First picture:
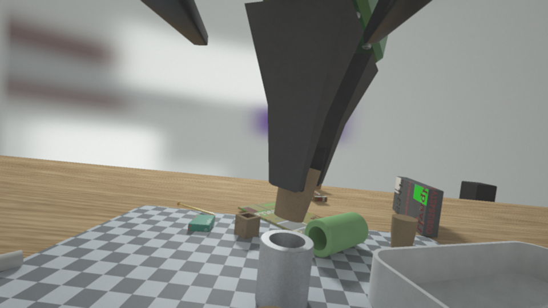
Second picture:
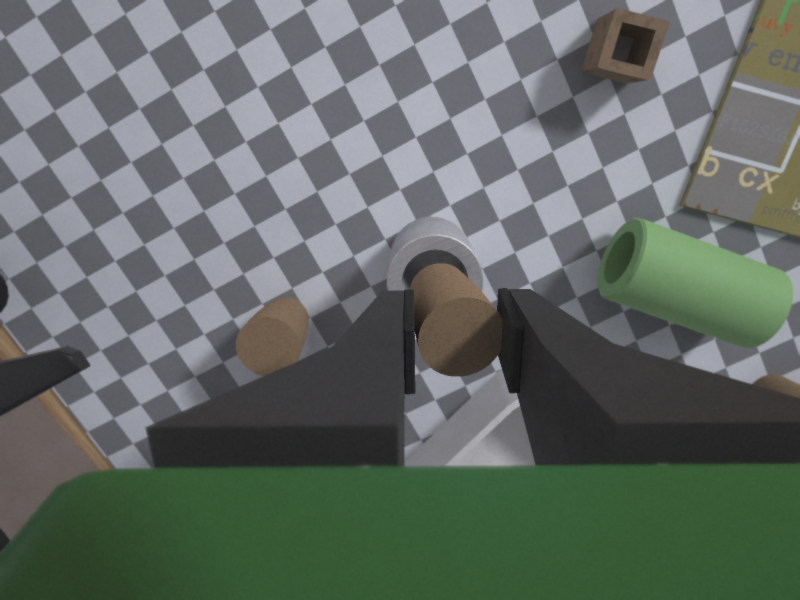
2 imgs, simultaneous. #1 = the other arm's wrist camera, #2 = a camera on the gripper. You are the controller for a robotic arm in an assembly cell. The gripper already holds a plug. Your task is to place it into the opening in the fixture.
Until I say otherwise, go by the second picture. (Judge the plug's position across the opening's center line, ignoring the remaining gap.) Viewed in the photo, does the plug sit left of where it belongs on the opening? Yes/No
No
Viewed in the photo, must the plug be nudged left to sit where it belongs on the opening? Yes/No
Yes
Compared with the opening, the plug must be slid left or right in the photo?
Left
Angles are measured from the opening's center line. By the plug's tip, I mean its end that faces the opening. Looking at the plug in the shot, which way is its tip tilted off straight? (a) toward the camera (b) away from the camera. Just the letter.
a
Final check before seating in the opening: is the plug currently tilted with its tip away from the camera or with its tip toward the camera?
It is tilted with its tip 8° toward the camera.
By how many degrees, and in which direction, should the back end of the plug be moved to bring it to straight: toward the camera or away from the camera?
8°, toward the camera
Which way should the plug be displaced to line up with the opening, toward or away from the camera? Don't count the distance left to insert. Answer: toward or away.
away
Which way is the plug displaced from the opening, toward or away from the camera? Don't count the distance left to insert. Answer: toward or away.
toward
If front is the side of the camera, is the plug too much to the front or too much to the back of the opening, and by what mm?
Too much to the front, 1 mm.
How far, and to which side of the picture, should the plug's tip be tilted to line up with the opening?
7° to the right
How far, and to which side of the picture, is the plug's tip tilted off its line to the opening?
7° to the left
